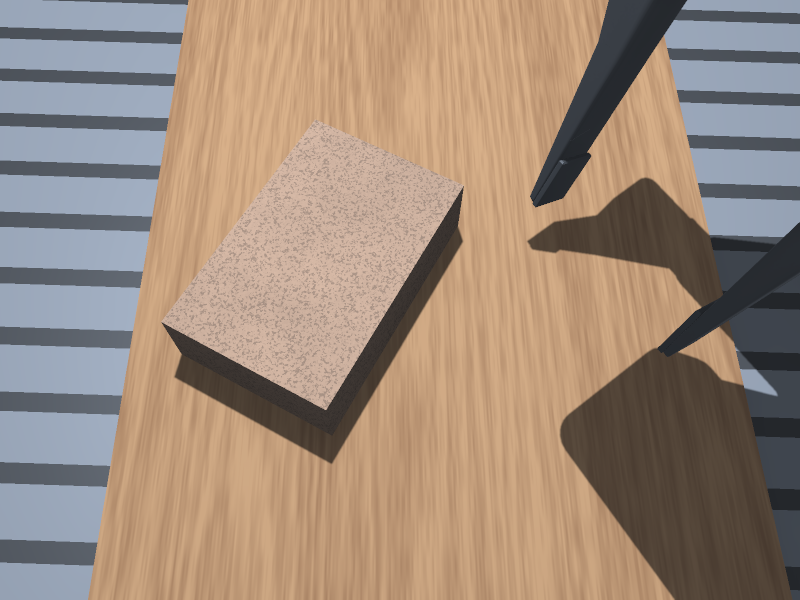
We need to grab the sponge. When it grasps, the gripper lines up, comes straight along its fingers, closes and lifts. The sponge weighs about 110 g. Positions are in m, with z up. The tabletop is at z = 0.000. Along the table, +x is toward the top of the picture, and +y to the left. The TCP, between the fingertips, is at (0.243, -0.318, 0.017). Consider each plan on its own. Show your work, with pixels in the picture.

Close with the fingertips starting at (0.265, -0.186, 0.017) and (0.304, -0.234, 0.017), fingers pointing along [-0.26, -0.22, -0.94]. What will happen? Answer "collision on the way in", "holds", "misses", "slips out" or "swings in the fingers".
Open fingertips: (215, 209) and (358, 120)
Their height above the table: 0.017 m
Way in: clear.
The fingers overlap it by 0.009 m from their tips.
They meet a corner or a slope.
That's too steep for friction to hold.
Answer: slips out

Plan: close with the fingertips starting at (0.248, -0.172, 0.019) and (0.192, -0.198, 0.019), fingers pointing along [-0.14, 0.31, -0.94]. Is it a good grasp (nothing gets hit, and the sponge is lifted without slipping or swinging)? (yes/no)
Open fingertips: (166, 248) and (226, 412)
Their height above the table: 0.019 m
Way in: clear.
The fingers overlap it by 0.009 m from their tips.
They meet a corner or a slope.
That's too steep for friction to hold.
Answer: no

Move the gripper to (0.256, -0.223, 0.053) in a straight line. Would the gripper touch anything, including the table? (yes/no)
Path of the gripper's tip: (606, 269) to (311, 168)
Height above the table: 0.017 m to 0.053 m
Nothing is in the way.
Answer: no
